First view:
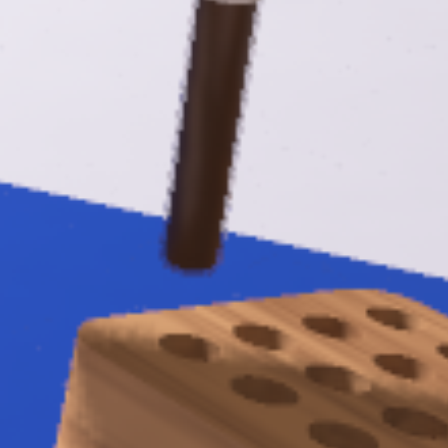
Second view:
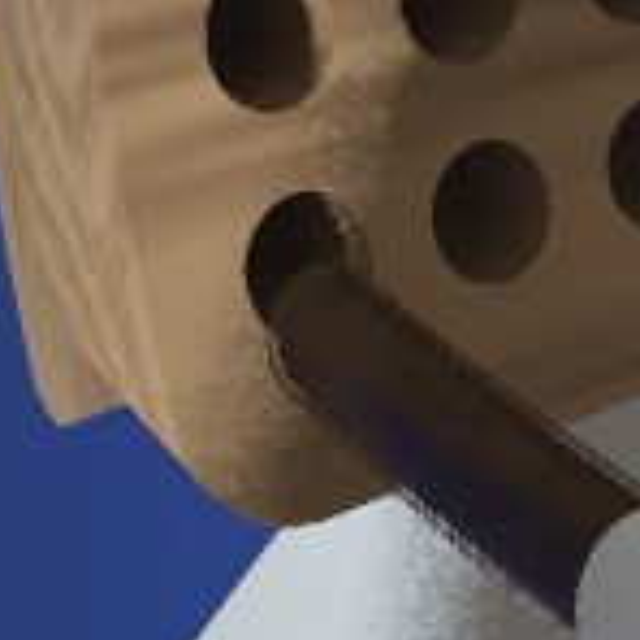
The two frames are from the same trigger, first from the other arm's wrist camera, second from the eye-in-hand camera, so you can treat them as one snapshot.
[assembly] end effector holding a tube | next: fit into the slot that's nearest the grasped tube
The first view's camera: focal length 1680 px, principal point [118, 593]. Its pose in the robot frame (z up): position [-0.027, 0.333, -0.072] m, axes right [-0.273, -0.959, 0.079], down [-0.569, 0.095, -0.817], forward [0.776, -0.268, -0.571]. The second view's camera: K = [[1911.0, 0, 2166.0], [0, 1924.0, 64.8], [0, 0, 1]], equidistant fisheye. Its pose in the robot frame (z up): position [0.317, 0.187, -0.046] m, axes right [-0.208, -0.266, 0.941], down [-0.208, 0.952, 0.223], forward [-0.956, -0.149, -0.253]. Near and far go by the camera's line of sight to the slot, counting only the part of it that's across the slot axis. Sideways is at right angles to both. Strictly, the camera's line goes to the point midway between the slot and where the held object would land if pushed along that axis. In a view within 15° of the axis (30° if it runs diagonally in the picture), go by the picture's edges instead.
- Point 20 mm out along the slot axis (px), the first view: [214, 247]
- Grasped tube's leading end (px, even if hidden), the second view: [321, 329]
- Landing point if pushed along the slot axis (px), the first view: [172, 339]
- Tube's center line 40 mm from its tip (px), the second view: [557, 526]
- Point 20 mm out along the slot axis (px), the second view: [378, 310]
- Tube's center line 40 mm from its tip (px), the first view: [219, 55]
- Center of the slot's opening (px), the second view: [309, 269]
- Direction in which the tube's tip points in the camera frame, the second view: [-0.96, -0.24, 0.18]
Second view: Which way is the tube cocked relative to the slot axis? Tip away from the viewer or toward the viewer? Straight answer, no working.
Toward
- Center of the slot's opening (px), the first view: [191, 347]
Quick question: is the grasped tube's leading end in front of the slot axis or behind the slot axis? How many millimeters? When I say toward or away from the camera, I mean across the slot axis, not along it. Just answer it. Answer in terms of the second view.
In front, 2.4 mm
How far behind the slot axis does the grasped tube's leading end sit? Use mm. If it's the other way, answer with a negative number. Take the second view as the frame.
-2.4
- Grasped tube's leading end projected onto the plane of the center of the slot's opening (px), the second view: [271, 296]
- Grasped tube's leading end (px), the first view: [189, 263]
